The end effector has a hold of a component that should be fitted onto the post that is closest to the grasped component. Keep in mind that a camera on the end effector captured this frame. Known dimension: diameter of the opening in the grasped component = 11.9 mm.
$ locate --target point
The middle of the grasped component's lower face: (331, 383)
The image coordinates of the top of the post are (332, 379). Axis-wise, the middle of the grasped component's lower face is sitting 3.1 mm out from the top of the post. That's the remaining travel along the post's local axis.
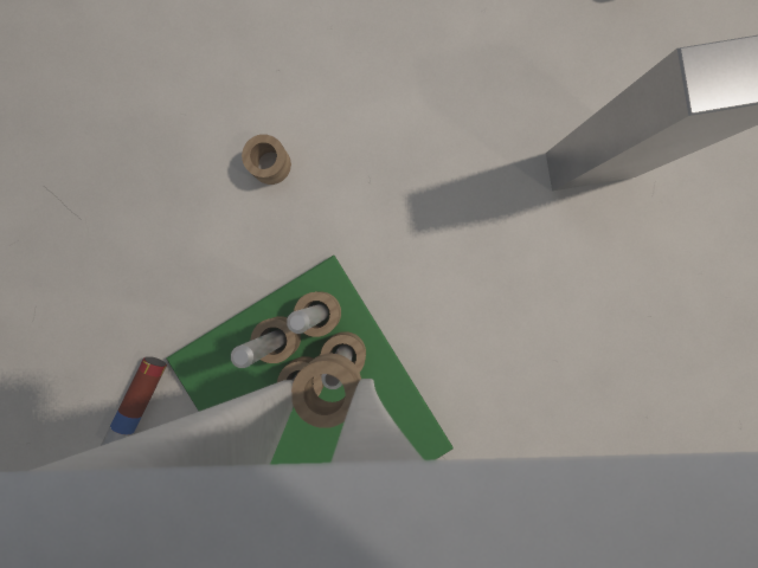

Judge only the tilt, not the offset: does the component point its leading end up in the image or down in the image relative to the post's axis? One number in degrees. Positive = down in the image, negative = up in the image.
0

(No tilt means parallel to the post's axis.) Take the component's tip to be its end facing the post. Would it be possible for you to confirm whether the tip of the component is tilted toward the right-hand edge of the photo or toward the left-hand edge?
It is tilted toward the right-hand edge.

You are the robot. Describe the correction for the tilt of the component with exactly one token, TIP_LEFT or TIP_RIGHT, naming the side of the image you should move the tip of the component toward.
TIP_LEFT

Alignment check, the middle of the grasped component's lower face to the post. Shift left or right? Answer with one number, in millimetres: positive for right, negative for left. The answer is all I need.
-0.1
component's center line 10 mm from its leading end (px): (326, 391)
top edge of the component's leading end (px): (331, 353)
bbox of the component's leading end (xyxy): [301, 353, 361, 413]
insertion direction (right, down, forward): [-0.01, 0.01, 1.00]
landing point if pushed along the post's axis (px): (332, 381)
